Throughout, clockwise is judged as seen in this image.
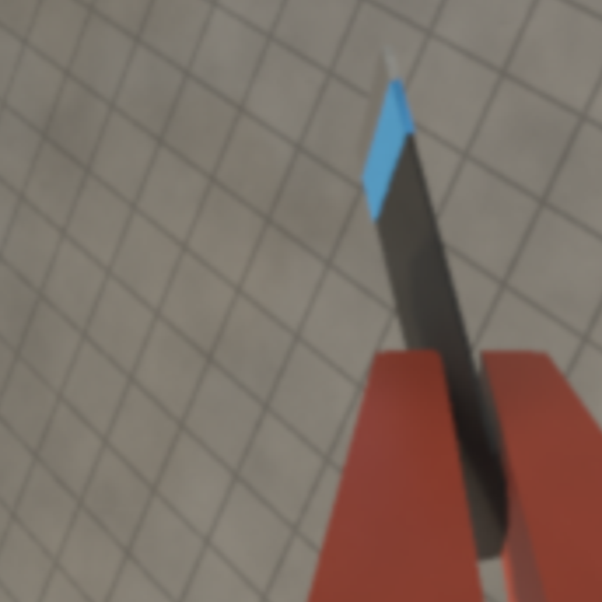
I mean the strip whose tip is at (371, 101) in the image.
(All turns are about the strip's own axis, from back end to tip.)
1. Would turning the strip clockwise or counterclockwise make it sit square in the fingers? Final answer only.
Counterclockwise
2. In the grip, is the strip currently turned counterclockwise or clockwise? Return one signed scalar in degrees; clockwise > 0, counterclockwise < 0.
5
